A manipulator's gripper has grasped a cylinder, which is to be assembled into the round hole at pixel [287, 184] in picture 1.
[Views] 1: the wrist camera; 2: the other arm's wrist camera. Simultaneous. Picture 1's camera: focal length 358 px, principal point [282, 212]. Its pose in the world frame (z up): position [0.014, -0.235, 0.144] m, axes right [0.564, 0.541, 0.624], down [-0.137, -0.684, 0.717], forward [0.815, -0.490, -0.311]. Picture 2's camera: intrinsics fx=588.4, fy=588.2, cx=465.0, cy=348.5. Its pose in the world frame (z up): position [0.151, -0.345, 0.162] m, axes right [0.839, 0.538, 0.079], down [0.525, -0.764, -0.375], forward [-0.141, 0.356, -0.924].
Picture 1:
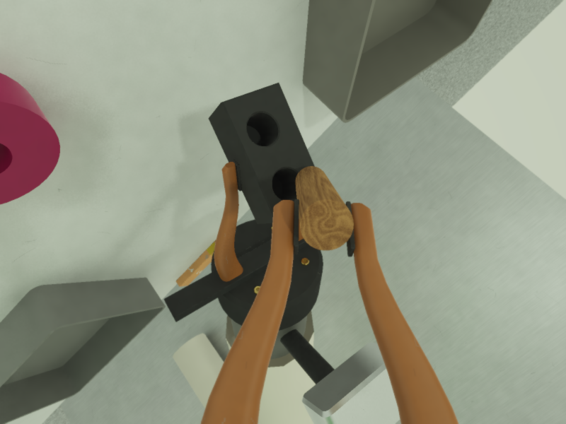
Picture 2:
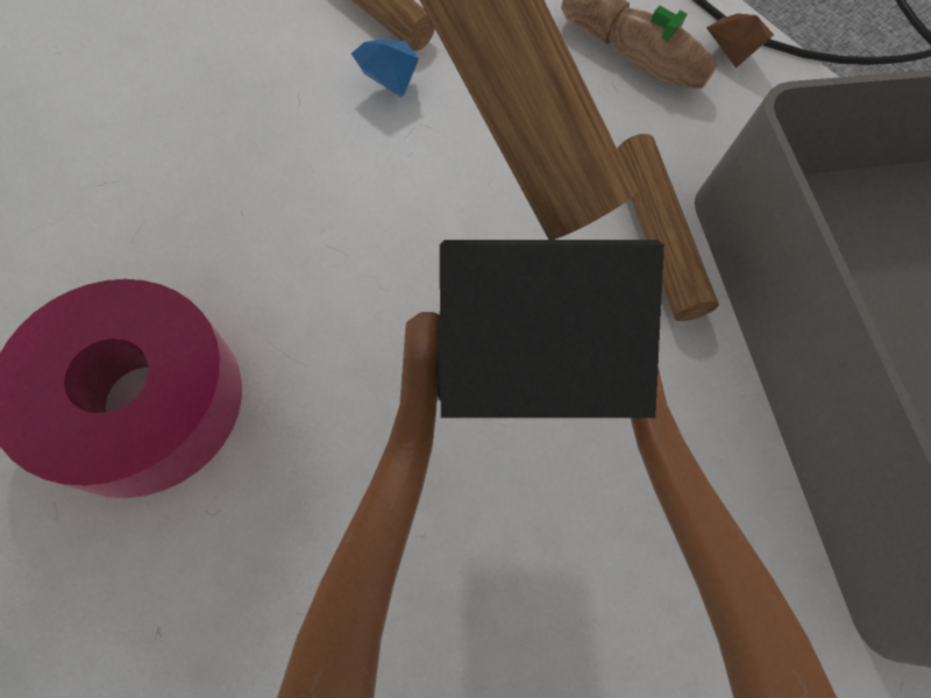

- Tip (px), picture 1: [311, 182]
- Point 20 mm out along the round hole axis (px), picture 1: [311, 178]
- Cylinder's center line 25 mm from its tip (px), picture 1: [315, 194]
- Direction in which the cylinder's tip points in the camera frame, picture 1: [0.02, -0.25, 0.97]
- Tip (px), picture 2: [591, 215]
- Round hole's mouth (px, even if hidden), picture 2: [525, 242]
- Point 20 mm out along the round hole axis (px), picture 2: [527, 94]
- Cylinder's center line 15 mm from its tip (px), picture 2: [539, 113]
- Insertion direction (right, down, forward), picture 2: [0.00, 0.99, 0.15]
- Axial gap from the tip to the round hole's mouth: 3.6 mm
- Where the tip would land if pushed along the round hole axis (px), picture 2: [590, 241]
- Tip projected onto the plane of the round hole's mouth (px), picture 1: [307, 183]
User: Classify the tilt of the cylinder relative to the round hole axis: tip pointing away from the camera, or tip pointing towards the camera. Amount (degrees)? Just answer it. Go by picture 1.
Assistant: 29 deg away
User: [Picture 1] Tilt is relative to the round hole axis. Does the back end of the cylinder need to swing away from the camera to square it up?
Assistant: Yes
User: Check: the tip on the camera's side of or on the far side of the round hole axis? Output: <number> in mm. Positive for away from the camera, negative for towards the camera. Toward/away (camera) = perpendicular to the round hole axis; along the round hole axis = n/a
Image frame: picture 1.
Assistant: 9.2
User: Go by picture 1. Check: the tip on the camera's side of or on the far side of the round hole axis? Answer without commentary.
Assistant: Far side
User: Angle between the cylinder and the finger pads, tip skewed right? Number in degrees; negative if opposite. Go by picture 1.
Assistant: 0
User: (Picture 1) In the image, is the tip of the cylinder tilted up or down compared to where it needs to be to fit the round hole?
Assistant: up
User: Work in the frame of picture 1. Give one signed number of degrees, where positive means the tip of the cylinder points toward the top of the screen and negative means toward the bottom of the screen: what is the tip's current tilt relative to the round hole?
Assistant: 10
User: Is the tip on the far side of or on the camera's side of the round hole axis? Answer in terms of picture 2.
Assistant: Camera's side
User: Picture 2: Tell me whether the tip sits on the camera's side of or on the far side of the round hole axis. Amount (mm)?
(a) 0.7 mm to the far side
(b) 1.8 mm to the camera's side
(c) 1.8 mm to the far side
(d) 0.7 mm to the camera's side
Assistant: b
